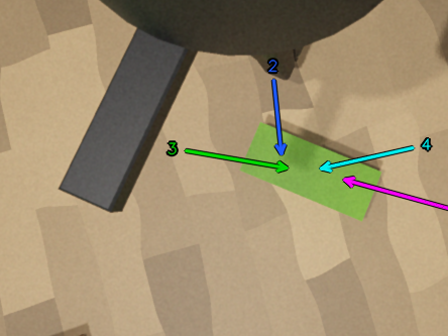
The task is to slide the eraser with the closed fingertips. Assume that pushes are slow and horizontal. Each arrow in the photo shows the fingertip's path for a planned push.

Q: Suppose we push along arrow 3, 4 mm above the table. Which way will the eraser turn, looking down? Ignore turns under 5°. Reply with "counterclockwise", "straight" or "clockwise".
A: straight
